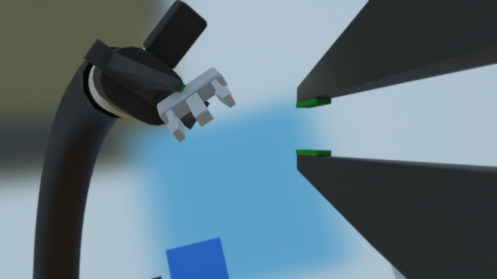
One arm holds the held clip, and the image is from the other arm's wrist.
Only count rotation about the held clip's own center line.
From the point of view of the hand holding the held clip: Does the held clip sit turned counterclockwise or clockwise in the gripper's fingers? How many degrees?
Counterclockwise, 17.7 degrees

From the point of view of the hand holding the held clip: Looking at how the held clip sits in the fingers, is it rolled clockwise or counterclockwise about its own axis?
Counterclockwise
